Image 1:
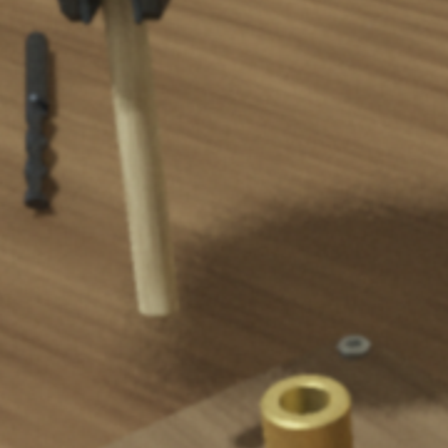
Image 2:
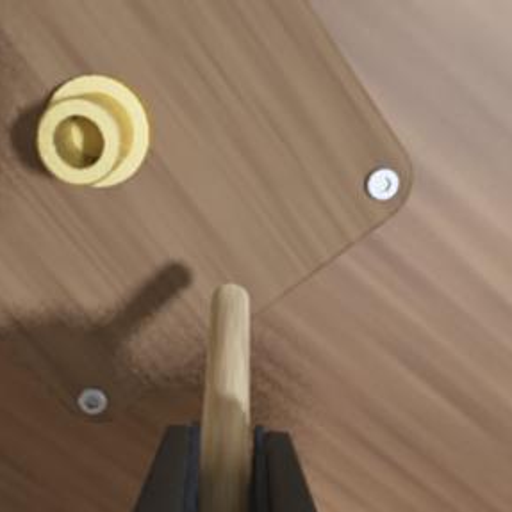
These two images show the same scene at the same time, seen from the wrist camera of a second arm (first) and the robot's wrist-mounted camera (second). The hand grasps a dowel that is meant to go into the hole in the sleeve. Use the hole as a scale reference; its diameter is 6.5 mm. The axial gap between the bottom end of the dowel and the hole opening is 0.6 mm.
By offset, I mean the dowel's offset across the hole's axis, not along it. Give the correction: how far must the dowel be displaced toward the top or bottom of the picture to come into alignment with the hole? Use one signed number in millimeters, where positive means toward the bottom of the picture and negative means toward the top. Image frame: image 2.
-19.9 mm

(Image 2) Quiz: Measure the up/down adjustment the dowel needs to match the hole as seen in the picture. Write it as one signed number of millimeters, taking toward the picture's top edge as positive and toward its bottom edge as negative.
+19.9 mm

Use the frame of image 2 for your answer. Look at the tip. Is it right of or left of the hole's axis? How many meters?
0.0193 m right

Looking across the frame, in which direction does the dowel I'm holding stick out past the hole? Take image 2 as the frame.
To the right.

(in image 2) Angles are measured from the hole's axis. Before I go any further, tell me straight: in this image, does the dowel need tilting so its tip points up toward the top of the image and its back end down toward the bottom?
No

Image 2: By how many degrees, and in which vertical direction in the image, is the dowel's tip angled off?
14° up
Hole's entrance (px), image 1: (305, 399)
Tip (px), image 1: (160, 314)
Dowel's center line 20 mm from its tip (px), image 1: (141, 154)
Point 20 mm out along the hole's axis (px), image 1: (289, 248)
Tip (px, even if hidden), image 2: (230, 298)
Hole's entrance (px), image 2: (78, 142)
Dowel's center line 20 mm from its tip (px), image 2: (227, 383)
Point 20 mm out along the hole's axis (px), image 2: (44, 161)
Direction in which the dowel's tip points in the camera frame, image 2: [0.03, -0.62, 0.78]
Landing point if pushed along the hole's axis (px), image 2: (230, 296)
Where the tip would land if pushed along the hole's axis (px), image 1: (160, 318)
